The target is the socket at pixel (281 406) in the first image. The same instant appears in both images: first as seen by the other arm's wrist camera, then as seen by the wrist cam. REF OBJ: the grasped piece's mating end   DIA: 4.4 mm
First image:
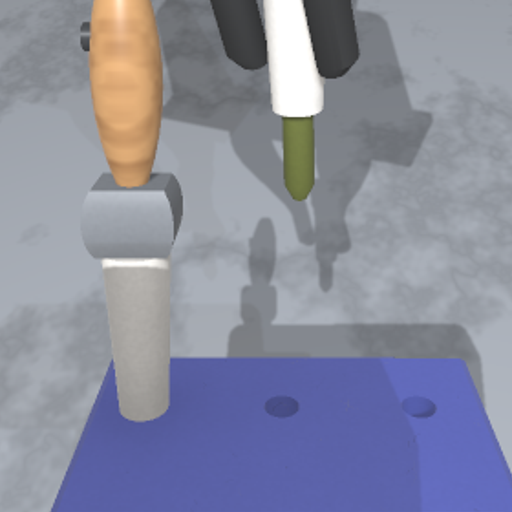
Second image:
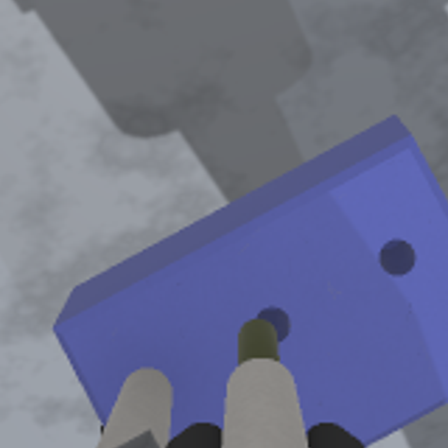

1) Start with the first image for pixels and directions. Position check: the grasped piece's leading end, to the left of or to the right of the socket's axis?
Right
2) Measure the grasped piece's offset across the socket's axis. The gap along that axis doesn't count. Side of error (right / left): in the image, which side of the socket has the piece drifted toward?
Right
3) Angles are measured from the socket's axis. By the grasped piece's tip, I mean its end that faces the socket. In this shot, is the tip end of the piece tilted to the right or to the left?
It's tilted to the right.
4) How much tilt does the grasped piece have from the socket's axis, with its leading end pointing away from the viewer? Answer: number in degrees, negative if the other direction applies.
7
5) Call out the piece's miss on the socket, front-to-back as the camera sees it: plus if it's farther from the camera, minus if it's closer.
+9.2 mm
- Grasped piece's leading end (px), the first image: (299, 197)
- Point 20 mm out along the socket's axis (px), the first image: (282, 280)
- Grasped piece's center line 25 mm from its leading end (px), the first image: (296, 29)
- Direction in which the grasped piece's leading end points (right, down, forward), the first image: [0.02, 0.92, 0.39]
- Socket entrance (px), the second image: (272, 325)
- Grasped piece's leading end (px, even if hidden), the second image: (257, 328)
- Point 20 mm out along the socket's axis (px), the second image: (274, 380)
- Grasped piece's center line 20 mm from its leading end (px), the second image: (263, 423)
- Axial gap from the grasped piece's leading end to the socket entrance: 28.7 mm
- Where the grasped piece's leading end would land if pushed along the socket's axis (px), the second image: (256, 258)
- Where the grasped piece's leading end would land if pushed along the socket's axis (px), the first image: (297, 369)
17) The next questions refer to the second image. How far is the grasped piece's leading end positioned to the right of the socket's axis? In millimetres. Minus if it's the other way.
-2.0
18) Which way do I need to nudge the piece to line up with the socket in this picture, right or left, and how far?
Right, 2.0 mm
